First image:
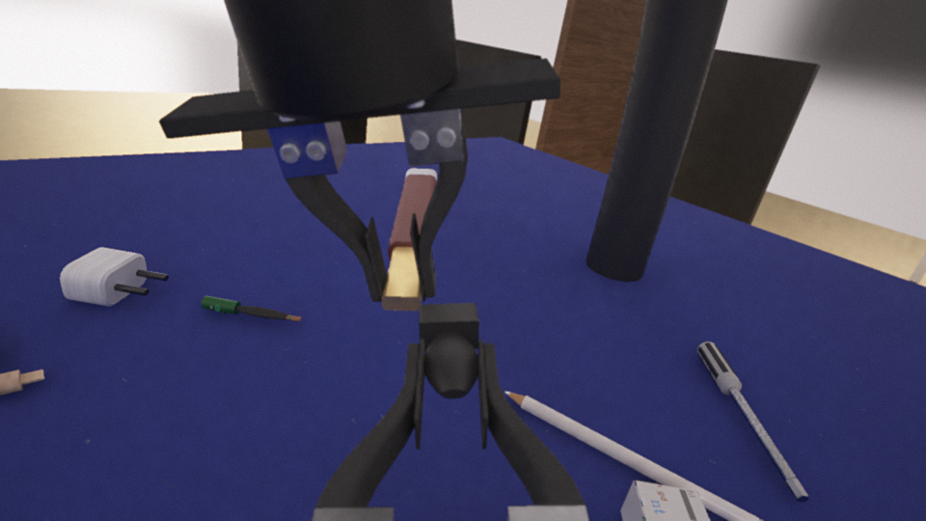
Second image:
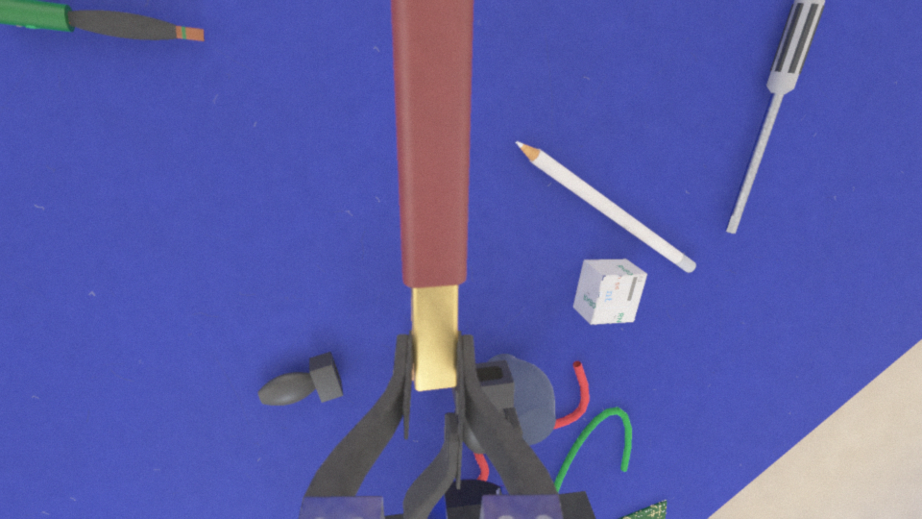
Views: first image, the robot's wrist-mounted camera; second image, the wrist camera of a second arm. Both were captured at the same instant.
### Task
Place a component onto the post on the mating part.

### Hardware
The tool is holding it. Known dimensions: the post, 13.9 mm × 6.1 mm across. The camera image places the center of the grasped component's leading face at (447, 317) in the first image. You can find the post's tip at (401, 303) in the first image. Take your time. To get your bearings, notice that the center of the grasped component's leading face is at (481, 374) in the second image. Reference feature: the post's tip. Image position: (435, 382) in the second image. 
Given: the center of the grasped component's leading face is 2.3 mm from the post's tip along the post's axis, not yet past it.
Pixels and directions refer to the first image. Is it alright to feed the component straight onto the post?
Not yet. Tilt the component's tail end 3° left, pivoting on its leading end. Move the component 17.1 mm left and 3.0 mm toward the camera. Then push it straight on.
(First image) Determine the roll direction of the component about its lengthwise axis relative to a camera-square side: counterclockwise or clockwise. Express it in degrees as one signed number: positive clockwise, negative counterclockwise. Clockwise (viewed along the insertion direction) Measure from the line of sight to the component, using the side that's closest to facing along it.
4
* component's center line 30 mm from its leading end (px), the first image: (452, 375)
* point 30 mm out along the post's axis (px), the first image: (392, 357)
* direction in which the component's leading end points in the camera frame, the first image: [-0.07, -0.49, 0.87]
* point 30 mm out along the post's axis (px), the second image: (435, 447)
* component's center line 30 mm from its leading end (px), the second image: (482, 435)
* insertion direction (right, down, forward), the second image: [0.02, -0.89, -0.46]
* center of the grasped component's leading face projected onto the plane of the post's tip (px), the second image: (482, 369)
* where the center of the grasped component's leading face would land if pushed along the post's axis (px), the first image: (447, 313)
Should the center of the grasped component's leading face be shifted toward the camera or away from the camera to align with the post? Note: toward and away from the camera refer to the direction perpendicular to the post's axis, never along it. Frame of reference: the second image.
toward
